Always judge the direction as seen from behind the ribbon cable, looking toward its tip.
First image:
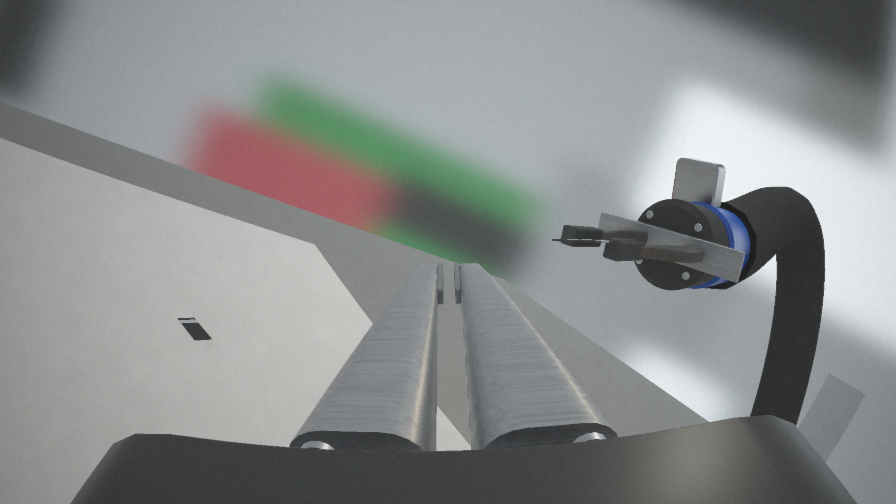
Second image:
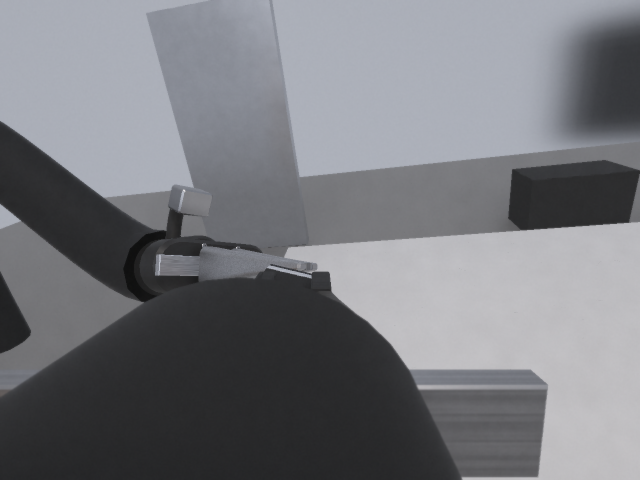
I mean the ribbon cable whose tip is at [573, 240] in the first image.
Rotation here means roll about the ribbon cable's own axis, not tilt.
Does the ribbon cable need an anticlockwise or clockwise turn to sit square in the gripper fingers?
anticlockwise

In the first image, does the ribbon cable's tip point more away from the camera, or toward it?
toward
